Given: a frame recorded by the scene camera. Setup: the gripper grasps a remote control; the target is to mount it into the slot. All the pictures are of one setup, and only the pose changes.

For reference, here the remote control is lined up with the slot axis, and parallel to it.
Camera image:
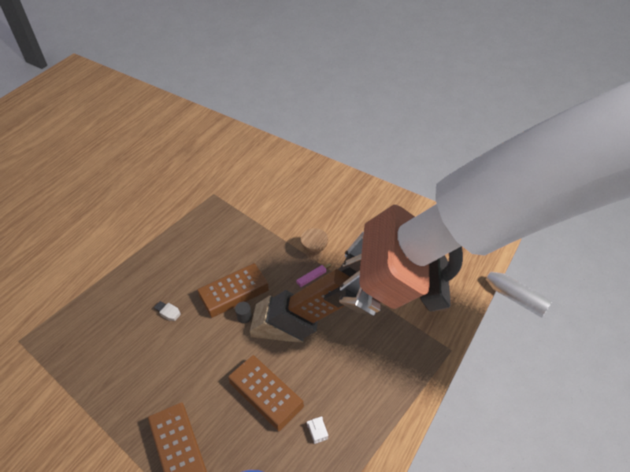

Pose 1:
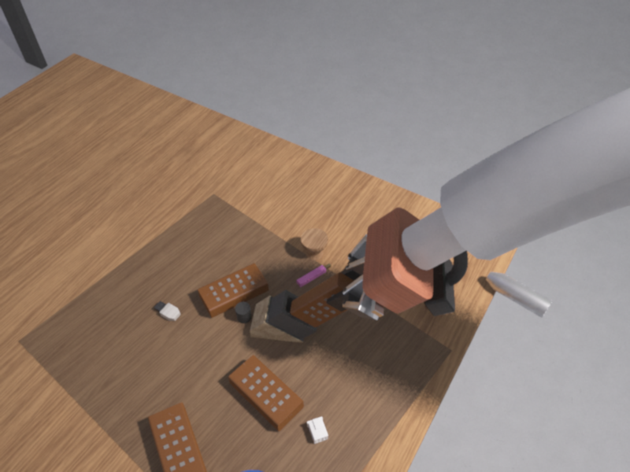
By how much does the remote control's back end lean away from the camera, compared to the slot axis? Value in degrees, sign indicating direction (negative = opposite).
1.3
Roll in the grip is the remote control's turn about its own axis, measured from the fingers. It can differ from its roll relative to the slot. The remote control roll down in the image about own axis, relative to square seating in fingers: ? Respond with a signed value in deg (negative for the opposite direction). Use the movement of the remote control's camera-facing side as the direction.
0.0
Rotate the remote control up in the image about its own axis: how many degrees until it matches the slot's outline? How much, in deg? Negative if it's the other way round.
0.0
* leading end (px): [304, 314]
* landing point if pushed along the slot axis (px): [300, 316]
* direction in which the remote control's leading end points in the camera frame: [-0.64, 0.45, 0.63]

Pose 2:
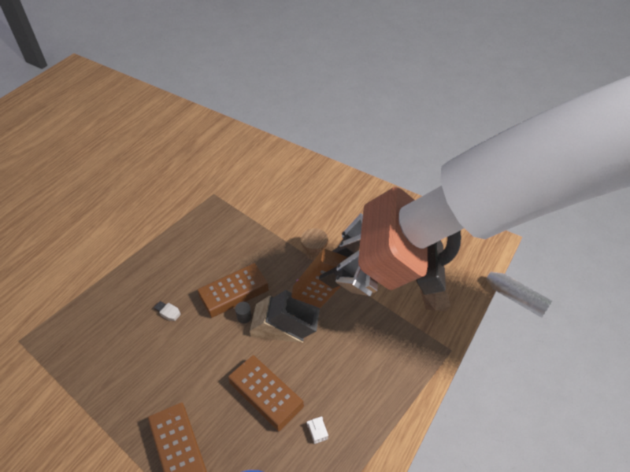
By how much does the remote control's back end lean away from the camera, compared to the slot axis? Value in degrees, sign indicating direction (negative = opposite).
-8.5
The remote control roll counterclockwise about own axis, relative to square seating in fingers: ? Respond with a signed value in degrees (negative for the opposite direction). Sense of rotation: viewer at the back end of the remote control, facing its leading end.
0.1
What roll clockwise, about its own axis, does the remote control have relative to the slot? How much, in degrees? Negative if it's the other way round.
0.0
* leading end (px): [307, 296]
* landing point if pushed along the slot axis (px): [302, 299]
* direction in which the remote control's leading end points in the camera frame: [-0.42, 0.55, 0.72]

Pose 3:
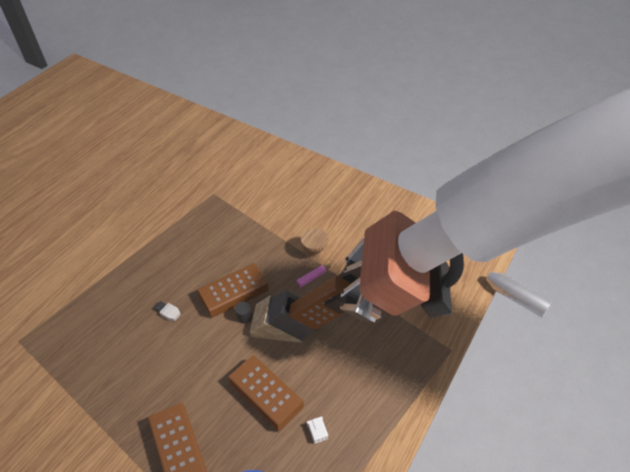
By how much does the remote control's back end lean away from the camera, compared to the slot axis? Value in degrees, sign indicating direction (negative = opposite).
0.4
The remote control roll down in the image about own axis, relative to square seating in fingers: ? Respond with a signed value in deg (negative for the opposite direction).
0.0
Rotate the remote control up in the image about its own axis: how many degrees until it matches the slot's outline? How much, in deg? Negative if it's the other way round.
0.0
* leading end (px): [303, 316]
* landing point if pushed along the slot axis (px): [302, 317]
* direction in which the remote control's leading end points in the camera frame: [-0.63, 0.45, 0.64]

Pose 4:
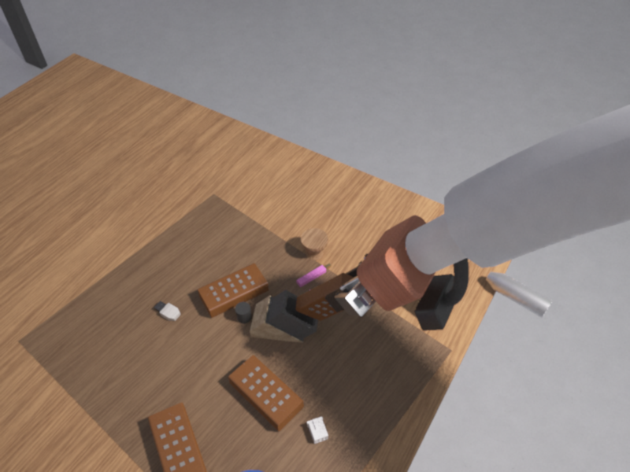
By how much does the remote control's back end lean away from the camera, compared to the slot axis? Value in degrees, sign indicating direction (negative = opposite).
-2.5
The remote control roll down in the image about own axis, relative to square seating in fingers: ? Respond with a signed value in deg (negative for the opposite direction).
30.5
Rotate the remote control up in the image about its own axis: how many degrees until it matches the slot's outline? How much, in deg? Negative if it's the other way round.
5.8
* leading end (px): [309, 308]
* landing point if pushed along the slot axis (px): [306, 310]
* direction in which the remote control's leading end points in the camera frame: [-0.62, 0.39, 0.68]

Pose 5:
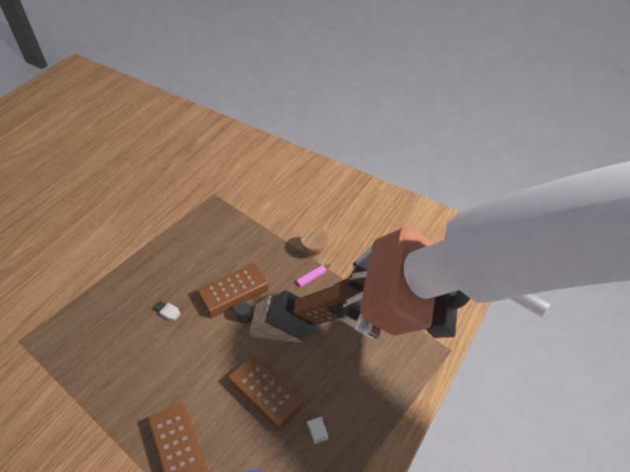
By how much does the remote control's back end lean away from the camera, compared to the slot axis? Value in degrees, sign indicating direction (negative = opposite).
-7.8
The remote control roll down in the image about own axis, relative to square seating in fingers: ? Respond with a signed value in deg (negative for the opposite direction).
4.0
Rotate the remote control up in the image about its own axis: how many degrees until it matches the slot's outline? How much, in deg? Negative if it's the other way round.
4.9
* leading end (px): [308, 311]
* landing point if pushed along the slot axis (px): [301, 315]
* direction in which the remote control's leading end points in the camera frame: [-0.60, 0.29, 0.75]

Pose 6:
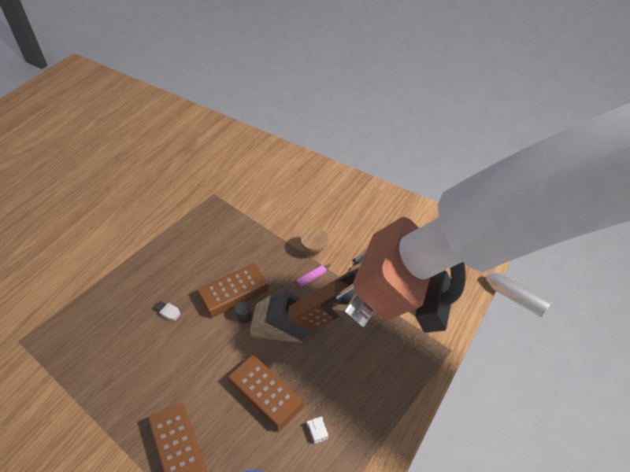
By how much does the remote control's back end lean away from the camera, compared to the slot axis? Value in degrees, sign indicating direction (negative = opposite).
-0.2
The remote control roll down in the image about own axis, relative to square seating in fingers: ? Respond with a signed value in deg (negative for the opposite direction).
20.3
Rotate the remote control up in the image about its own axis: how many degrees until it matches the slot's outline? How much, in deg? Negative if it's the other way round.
6.2
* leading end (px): [302, 318]
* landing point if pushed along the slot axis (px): [299, 319]
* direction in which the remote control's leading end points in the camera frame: [-0.63, 0.43, 0.65]

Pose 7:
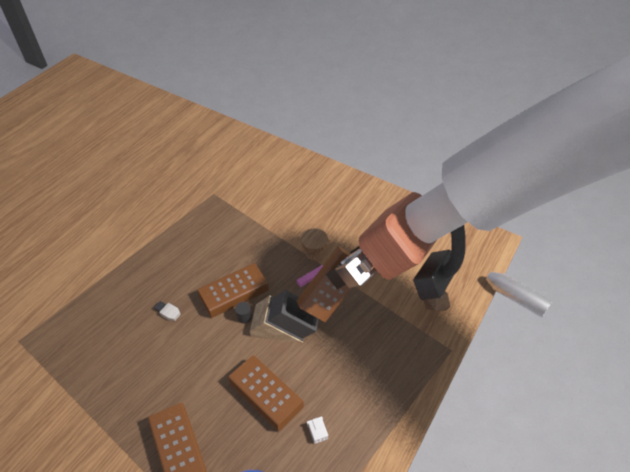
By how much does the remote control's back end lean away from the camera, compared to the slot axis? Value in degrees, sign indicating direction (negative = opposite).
27.6
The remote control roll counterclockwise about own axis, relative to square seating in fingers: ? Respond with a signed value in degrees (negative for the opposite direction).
31.9
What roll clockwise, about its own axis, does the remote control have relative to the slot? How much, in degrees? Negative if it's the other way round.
2.2
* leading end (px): [311, 311]
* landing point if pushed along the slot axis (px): [303, 315]
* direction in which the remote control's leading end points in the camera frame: [-0.59, 0.79, 0.16]
